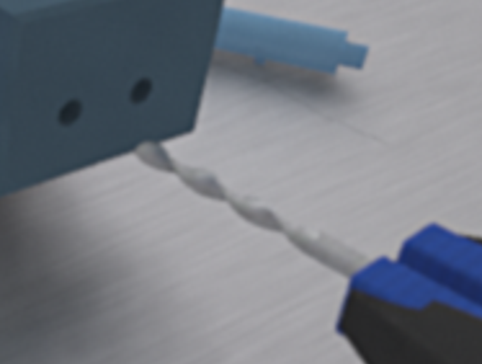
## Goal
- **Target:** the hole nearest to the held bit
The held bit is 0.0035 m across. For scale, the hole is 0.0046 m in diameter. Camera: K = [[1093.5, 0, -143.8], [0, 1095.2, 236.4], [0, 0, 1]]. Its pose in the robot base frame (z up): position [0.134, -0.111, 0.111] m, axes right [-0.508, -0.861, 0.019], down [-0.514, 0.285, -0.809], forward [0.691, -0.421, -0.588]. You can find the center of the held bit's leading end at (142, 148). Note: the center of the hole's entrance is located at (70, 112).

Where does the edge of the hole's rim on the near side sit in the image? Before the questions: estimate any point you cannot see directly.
(62, 107)
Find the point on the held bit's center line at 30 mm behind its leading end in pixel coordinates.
(324, 249)
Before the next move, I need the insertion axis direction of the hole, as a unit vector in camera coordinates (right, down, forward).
[-0.51, -0.51, 0.69]
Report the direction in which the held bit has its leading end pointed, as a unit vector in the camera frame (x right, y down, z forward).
[-0.60, -0.47, 0.65]
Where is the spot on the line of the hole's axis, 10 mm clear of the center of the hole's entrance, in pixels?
(114, 143)
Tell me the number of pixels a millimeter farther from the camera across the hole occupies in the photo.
4.2
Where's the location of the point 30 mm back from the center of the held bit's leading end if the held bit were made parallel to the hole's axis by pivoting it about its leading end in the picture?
(307, 258)
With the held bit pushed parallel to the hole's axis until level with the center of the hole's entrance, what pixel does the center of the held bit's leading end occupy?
(84, 109)
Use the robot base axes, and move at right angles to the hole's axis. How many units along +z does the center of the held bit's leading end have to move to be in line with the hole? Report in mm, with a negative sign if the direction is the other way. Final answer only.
0
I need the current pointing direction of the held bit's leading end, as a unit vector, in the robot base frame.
[0.99, 0.10, -0.01]
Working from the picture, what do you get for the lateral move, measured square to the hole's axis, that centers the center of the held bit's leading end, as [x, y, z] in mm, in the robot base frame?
[0.0, 2.8, 0.2]
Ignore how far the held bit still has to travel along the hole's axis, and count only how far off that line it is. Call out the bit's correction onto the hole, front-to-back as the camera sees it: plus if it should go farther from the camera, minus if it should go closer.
-2 mm
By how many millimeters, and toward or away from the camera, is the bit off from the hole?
2 mm away from the camera.
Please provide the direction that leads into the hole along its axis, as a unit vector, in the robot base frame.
[1.00, 0.00, 0.00]
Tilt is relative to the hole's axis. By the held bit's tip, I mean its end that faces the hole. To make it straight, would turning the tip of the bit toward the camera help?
No
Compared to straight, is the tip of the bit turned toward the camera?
Yes
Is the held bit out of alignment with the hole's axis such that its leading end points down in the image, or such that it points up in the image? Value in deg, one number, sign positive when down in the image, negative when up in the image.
4
